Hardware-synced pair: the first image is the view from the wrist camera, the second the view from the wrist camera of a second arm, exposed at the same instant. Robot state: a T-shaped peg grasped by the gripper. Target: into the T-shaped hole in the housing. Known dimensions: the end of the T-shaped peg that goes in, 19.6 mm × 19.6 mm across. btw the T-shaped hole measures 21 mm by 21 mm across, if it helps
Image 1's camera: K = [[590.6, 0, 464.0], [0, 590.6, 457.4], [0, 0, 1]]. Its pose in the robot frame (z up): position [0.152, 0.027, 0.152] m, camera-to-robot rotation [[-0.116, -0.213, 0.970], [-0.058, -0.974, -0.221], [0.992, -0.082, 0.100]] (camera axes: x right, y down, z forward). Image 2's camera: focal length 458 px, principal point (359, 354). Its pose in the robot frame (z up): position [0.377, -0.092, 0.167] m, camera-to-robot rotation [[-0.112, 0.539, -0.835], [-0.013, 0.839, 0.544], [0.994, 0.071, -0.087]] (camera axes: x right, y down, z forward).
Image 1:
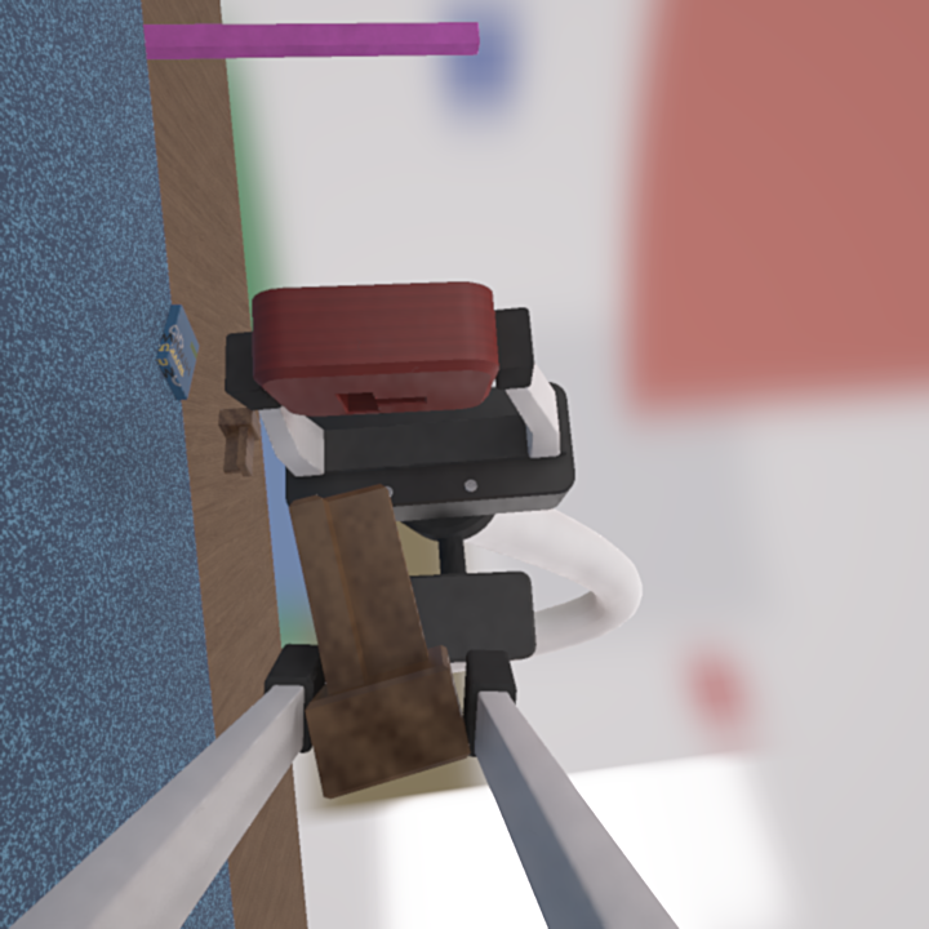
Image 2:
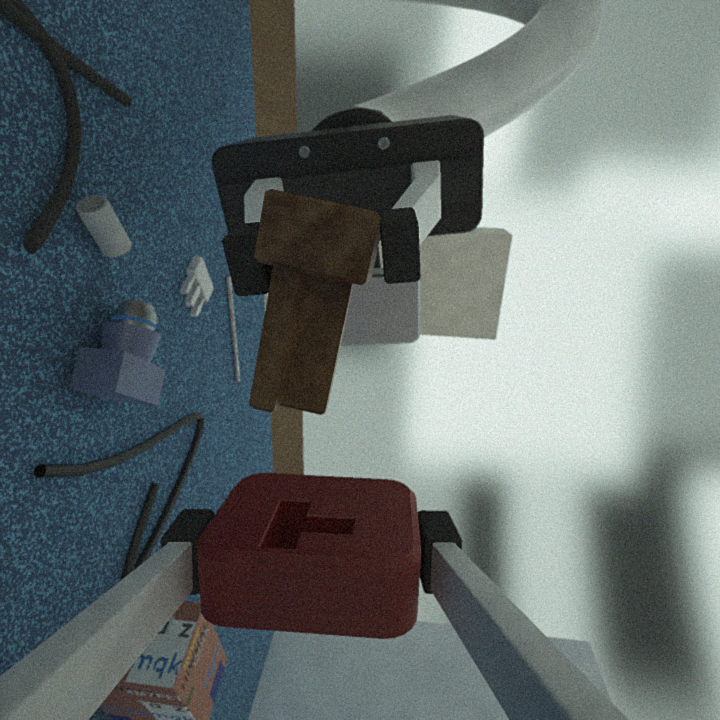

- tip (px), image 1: (342, 494)
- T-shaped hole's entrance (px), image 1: (384, 402)
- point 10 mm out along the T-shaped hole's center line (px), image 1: (385, 440)
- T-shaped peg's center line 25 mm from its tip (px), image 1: (368, 607)
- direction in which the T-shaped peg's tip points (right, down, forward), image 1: [-0.25, -0.96, 0.15]
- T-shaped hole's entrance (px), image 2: (311, 523)
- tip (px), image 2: (292, 406)
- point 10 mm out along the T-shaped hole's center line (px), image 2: (311, 487)
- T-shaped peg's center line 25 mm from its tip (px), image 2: (308, 321)
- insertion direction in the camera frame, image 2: [-0.02, 0.98, 0.22]
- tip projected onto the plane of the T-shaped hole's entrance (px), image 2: (292, 485)
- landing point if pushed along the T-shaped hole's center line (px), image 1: (338, 385)

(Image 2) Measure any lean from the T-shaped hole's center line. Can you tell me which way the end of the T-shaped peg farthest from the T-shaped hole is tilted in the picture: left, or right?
Right

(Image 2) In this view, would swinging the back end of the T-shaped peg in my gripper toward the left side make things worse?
No

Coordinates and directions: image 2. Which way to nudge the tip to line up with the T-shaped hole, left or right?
right

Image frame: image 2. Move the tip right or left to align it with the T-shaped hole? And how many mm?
5.1 mm right

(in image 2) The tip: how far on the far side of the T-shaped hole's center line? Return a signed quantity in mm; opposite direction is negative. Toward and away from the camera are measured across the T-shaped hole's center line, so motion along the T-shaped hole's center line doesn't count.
19.9

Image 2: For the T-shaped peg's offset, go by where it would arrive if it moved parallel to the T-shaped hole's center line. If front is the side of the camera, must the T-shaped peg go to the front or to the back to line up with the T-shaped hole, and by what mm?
To the front, 19.9 mm.

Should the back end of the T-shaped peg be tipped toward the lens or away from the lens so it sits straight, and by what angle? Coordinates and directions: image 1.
Away from the lens, 3°
